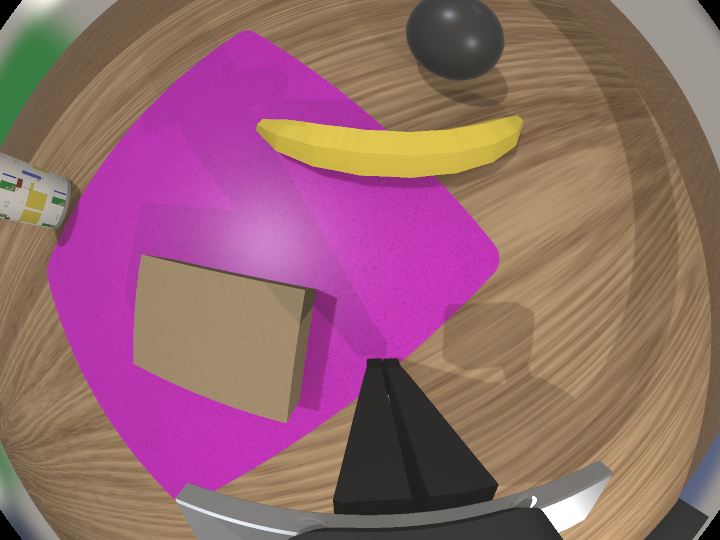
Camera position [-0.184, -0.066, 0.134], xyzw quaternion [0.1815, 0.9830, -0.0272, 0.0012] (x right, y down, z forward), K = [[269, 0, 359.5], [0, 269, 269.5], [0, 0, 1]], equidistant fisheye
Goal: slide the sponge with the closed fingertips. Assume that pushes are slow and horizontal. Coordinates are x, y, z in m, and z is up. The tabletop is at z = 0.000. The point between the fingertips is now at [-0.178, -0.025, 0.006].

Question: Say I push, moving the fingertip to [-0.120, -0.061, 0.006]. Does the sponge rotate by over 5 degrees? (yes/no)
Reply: no

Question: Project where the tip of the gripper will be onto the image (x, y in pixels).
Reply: [249, 336]

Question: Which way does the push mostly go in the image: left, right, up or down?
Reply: left

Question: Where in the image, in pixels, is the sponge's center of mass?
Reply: [213, 331]
